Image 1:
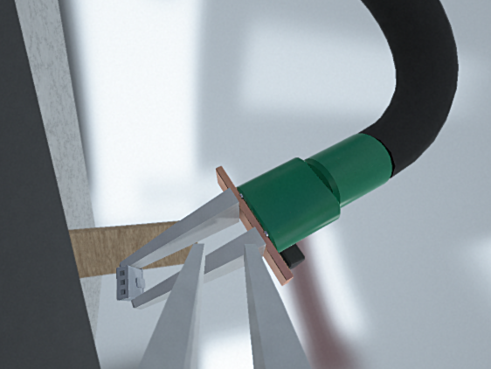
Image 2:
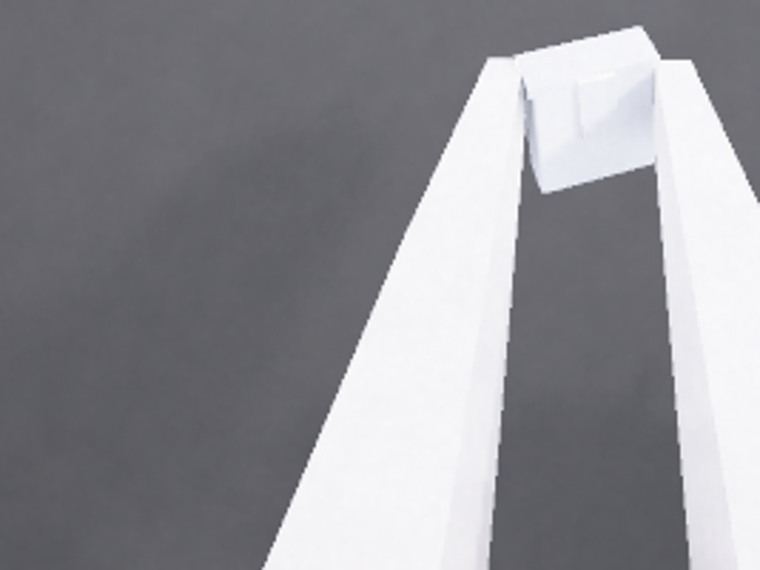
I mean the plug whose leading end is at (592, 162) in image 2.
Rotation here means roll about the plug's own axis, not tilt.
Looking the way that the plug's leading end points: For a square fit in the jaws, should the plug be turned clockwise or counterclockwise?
clockwise

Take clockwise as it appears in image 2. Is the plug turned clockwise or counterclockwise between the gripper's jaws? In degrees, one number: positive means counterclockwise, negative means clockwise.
18

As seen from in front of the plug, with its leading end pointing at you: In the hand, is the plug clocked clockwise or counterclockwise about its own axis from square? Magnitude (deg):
clockwise, 18°

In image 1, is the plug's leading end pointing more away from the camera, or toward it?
toward

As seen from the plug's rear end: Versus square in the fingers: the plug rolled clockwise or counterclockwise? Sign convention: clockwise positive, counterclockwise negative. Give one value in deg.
-18
